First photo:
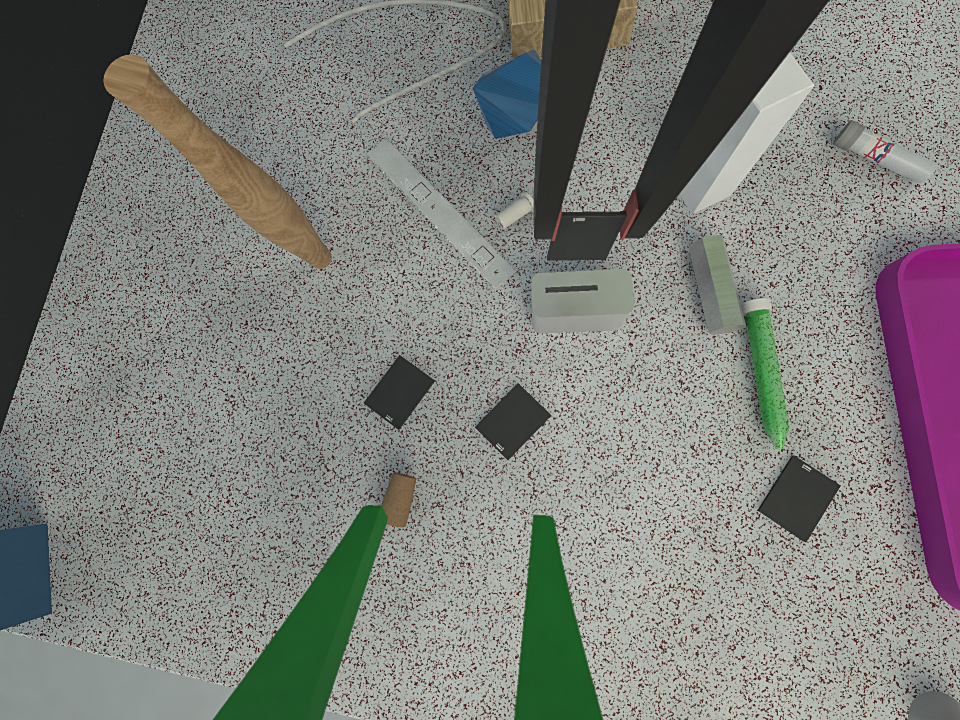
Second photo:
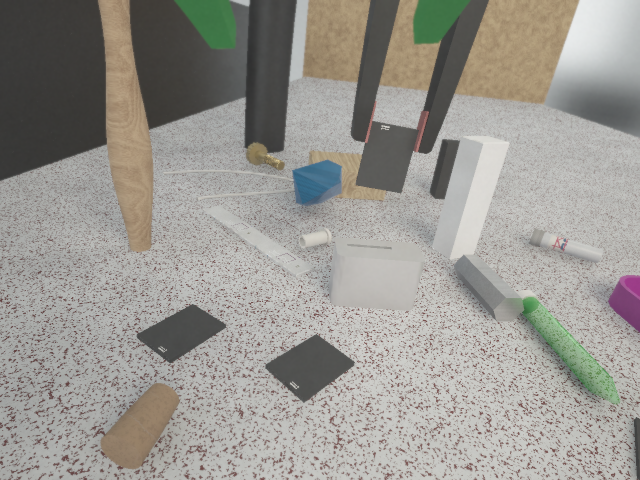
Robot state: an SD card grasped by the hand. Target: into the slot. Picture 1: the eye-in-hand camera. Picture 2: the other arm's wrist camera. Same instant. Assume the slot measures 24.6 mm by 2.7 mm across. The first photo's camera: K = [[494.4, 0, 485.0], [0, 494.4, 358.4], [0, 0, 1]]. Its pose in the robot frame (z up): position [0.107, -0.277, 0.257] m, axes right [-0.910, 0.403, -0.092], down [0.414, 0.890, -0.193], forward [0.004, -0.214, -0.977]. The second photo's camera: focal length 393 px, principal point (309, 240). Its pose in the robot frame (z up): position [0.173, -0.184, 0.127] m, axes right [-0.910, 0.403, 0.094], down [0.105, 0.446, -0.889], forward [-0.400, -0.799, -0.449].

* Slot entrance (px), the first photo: (571, 288)
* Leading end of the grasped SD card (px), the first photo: (576, 258)
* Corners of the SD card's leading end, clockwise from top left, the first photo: (546, 256), (605, 255), (605, 260), (547, 260)
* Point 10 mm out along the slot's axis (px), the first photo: (573, 281)
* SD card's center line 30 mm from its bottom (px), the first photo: (591, 217)
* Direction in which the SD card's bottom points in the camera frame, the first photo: [0.00, 0.29, 0.96]
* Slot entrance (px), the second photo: (369, 246)
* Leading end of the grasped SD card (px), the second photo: (378, 189)
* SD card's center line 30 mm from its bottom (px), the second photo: (393, 129)
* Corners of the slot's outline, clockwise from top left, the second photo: (346, 243), (391, 247), (392, 249), (347, 245)
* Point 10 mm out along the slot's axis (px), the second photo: (372, 229)
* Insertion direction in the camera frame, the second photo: [-0.09, 0.89, 0.45]
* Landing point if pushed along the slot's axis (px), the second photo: (368, 244)
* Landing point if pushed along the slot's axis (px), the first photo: (570, 284)

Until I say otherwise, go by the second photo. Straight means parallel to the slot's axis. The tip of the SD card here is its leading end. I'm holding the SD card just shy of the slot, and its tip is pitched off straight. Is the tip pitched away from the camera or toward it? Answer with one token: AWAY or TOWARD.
TOWARD

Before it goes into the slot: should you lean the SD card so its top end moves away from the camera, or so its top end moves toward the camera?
toward

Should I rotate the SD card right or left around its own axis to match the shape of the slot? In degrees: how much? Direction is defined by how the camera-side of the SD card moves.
0 degrees

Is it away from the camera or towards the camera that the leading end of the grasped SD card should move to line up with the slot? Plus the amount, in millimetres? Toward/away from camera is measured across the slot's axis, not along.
Towards, 1.9 mm

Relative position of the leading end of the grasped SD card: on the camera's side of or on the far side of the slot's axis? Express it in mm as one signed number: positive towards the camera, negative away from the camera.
-1.9

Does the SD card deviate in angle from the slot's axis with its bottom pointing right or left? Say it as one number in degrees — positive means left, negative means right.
4

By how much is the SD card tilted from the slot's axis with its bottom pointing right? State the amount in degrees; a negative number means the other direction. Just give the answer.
-4

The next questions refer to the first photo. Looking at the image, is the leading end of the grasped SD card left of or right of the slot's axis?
Left

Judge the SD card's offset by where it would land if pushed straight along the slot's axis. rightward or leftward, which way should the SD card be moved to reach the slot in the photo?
rightward

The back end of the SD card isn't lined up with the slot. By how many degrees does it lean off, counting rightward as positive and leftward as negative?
+4°
